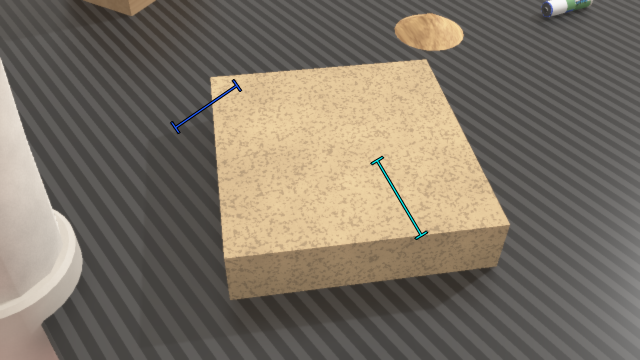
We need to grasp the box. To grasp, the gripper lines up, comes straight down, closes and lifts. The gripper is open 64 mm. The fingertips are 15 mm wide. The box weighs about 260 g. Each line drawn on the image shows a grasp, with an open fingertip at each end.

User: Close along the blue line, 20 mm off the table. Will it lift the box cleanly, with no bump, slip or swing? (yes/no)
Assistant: no
